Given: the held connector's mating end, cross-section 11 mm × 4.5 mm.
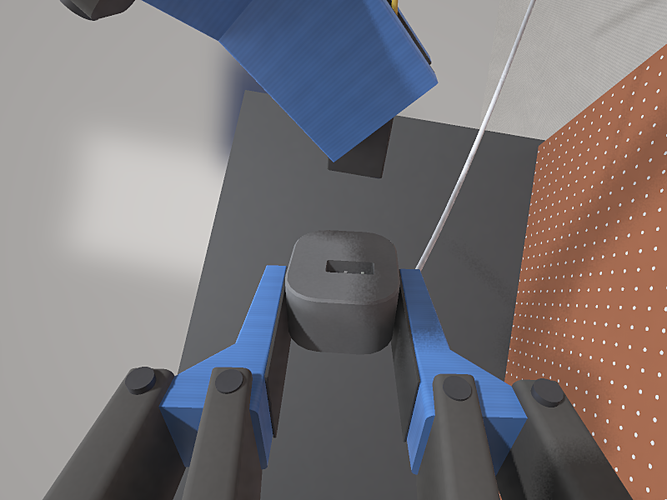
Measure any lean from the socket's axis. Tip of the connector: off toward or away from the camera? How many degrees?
Away, 5°
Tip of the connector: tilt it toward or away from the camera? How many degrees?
Toward, 5°
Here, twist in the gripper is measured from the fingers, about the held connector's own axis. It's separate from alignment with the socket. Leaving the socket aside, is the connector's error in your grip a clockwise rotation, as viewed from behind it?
Yes
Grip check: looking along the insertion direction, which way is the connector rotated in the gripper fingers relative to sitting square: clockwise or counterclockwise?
Clockwise
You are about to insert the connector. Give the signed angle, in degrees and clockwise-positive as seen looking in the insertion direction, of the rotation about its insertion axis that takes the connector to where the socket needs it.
-6°
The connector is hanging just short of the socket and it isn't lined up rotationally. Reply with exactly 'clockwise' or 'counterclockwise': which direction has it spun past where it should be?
clockwise
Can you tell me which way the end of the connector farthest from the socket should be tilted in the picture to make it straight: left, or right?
Left
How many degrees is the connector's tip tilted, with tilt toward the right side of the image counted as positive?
-5°
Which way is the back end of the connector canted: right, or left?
It's canted right.
